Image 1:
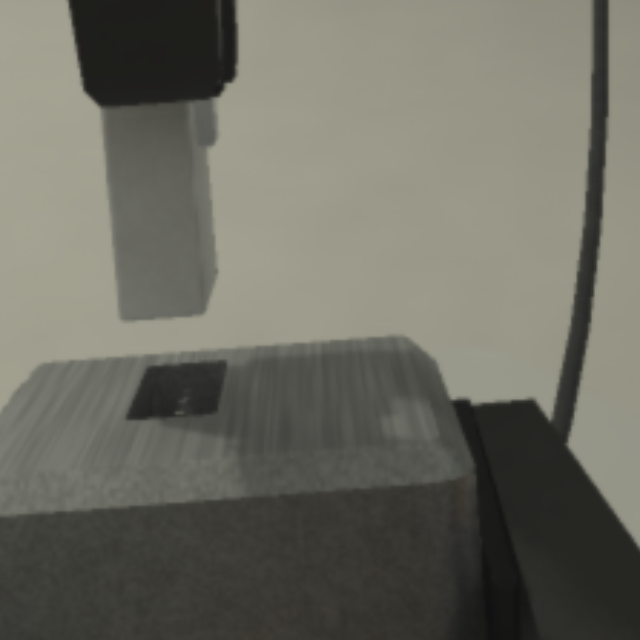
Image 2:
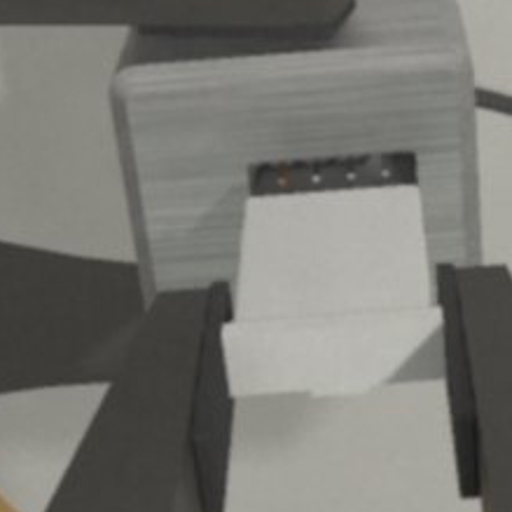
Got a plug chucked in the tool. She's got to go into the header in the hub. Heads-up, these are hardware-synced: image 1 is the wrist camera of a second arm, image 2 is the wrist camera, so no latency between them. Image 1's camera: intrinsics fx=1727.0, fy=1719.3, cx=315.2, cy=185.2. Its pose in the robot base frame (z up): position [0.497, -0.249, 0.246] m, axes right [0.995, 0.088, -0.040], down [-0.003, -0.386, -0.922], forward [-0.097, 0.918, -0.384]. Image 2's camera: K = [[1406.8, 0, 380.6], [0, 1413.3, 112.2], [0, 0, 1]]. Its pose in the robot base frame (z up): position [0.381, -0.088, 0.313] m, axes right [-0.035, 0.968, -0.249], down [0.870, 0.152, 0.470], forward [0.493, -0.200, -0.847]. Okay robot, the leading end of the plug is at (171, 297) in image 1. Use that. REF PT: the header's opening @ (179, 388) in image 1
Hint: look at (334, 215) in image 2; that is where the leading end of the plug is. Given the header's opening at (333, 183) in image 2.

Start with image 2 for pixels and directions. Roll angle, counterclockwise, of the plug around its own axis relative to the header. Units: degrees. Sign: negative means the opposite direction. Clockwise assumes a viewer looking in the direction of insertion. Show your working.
Across its leading end, its midline runs from (248, 222) to (419, 208)
Matched to the header, that would run from (248, 222) to (419, 208)
So it's rolled about 0°
=> 0
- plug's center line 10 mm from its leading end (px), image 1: (161, 177)
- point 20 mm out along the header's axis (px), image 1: (158, 148)
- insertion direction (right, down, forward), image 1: [0.08, 0.99, 0.10]
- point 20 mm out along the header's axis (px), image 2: (334, 273)
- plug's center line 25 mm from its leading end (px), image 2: (335, 343)
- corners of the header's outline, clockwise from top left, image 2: (246, 163), (416, 150), (419, 202), (252, 215)
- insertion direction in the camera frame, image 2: [-0.03, -0.44, 0.90]
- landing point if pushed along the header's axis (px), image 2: (333, 183)
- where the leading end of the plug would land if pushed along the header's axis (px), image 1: (179, 388)
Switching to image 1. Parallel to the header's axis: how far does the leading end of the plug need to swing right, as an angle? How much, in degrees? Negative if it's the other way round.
0
